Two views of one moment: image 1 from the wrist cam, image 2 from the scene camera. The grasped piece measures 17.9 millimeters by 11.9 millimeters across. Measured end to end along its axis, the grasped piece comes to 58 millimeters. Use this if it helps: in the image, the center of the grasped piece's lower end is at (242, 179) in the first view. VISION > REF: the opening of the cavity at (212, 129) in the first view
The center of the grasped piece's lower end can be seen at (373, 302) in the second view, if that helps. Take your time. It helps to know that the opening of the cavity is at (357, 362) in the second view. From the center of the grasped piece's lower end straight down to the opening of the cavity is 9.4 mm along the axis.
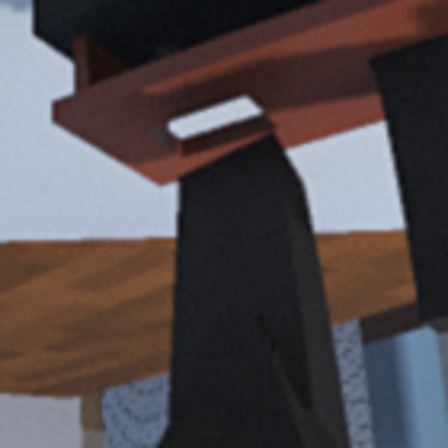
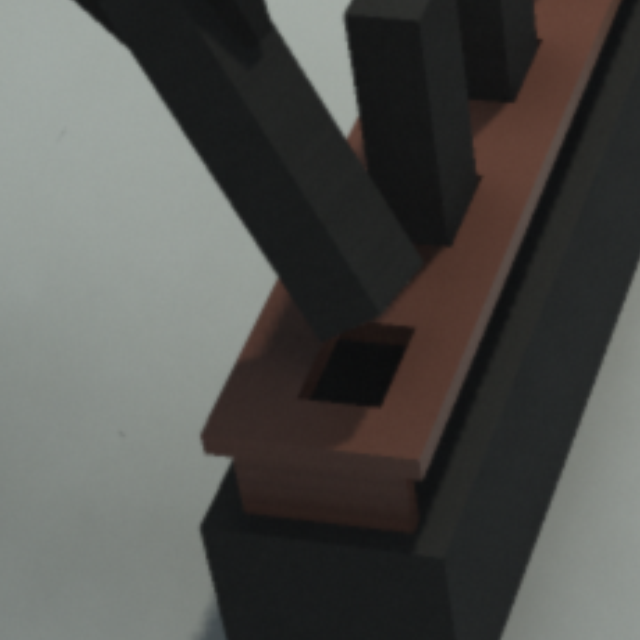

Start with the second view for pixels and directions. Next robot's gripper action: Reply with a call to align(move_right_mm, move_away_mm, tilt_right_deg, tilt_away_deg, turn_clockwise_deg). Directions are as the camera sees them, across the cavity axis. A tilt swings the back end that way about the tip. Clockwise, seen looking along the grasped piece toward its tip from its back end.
align(-3.9, -1.9, 23, -25, -1)
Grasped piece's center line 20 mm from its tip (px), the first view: (247, 253)
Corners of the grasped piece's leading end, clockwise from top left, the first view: (178, 175), (273, 130), (305, 183), (212, 225)
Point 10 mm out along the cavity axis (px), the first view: (217, 182)
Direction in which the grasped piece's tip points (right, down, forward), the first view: [0.04, -0.56, 0.83]
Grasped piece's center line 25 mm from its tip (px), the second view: (282, 160)
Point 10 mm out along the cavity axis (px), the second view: (348, 311)
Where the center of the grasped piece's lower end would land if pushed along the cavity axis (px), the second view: (380, 351)
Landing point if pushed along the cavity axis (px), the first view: (236, 130)
